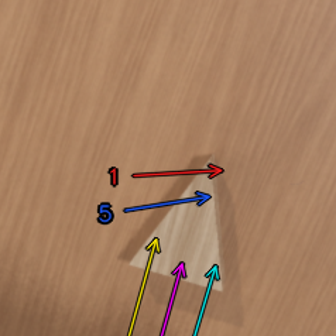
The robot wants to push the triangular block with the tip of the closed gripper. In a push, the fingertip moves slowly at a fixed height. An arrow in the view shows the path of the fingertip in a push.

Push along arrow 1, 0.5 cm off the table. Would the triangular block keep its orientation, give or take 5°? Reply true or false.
false

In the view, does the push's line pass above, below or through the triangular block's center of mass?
Above it

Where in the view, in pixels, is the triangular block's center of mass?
(189, 234)

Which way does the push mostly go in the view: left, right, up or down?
right
